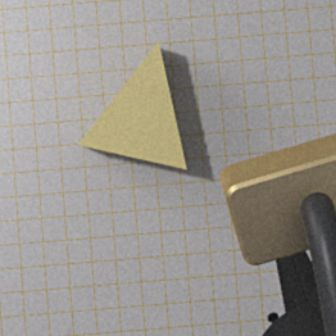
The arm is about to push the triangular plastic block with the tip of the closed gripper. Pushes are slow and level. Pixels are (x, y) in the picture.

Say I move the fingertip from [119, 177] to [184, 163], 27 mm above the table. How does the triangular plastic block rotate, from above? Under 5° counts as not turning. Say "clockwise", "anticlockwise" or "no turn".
anticlockwise
